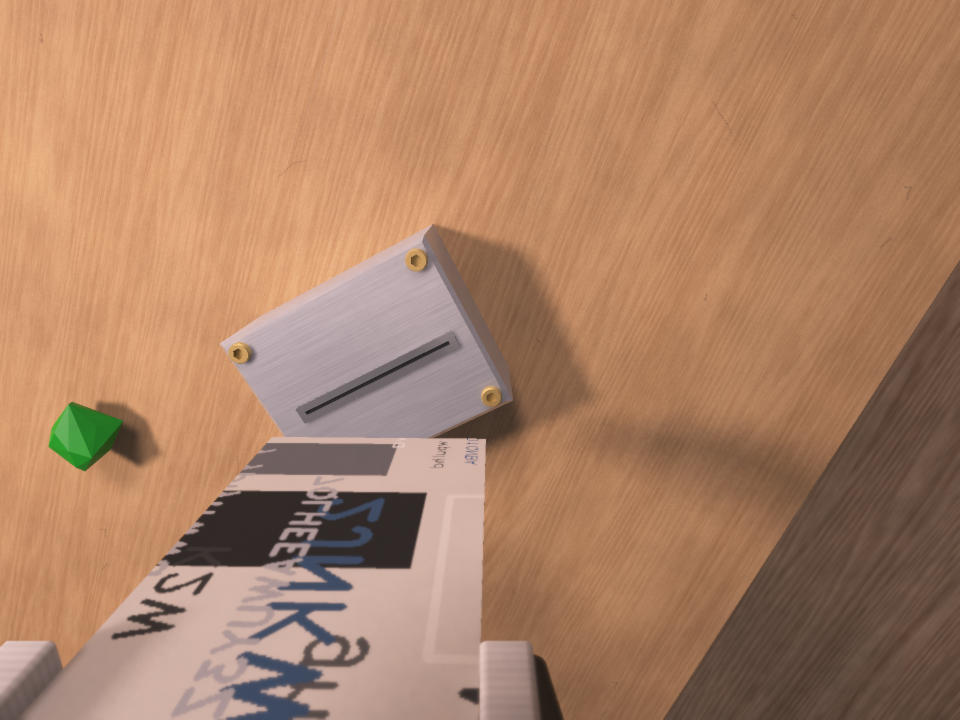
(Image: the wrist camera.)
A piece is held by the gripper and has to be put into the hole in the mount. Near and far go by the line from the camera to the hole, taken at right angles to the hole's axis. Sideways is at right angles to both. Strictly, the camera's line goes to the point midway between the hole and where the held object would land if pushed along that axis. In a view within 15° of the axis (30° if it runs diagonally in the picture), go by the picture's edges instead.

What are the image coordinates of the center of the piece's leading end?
(378, 439)

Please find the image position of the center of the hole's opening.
(376, 378)

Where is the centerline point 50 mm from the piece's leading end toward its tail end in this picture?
(321, 562)

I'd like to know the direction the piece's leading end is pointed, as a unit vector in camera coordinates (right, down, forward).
[0.02, -0.28, 0.96]

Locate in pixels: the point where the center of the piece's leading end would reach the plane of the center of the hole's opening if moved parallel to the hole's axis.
(402, 376)

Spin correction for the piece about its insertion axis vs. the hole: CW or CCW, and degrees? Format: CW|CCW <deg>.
CCW 27

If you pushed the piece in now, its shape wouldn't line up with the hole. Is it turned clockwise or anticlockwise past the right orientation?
It's turned clockwise past it.

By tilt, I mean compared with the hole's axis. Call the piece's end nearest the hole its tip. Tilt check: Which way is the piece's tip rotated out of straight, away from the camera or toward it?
The tip is rotated 2° away from the camera.

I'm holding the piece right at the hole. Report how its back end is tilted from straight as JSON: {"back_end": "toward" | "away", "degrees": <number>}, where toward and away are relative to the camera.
{"back_end": "toward", "degrees": 2}

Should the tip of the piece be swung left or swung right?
It should be swung left.

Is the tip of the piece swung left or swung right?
It's swung right.

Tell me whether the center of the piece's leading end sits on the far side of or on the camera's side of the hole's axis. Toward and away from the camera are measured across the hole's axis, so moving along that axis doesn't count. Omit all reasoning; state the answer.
Camera's side

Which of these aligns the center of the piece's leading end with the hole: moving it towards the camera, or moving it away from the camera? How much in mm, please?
Away, 4.2 mm
